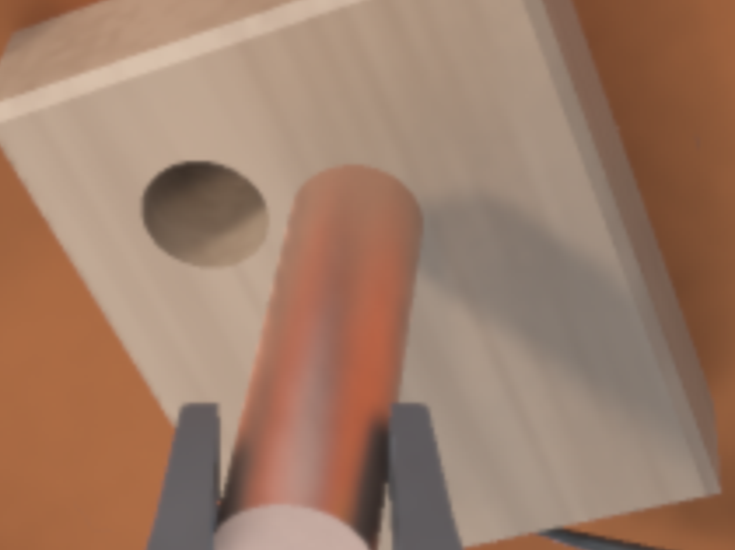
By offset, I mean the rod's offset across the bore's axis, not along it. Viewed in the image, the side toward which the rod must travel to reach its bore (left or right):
Left

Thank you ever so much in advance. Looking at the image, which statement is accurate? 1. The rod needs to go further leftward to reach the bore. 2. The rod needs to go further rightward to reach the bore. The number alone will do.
1

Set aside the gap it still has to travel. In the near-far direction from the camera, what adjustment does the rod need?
Move it farther from the camera.

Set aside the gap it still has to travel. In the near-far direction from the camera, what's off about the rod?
It's too near the camera.

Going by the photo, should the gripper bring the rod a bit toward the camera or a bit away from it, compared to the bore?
A bit away from the camera, 10.2 mm.
